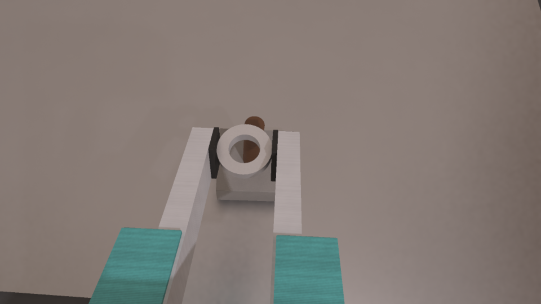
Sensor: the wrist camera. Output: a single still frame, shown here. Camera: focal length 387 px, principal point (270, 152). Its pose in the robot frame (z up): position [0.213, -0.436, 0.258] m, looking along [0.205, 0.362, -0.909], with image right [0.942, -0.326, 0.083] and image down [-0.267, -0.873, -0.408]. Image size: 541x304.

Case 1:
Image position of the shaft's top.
(254, 125)
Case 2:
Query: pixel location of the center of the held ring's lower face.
(245, 153)
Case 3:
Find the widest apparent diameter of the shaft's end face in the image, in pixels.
20
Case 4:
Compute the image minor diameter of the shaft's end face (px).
18
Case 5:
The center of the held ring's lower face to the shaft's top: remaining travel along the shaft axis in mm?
35.9 mm
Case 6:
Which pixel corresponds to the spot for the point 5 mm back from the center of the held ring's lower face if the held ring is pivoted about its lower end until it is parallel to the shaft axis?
(245, 148)
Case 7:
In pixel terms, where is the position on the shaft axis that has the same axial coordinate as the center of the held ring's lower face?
(258, 89)
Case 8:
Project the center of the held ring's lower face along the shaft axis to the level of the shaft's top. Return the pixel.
(243, 181)
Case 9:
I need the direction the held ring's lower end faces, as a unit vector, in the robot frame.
[0.08, -0.03, -1.00]
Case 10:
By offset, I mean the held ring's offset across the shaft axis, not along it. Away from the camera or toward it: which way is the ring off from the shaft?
toward
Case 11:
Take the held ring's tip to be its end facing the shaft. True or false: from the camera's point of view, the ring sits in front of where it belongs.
True
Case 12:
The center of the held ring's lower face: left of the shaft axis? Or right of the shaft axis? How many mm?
3.4 mm left
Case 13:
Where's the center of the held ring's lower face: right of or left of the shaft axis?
Left
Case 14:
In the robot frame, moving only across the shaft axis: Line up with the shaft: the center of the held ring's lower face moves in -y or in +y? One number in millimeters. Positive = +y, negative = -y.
29.9
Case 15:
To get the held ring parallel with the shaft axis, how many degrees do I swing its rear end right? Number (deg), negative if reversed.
5
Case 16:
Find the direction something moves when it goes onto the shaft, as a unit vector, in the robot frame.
[0.00, 0.00, -1.00]
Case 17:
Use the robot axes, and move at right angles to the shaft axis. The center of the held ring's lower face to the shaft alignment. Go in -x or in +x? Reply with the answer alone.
+x
